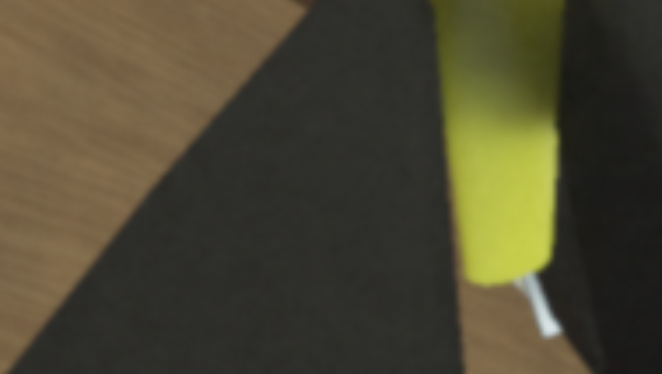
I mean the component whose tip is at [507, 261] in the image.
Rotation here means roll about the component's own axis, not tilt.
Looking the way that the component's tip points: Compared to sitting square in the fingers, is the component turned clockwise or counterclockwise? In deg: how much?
Counterclockwise, 15.2 degrees

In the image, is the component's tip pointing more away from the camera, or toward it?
Away

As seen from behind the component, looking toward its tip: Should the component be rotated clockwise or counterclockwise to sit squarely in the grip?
Clockwise
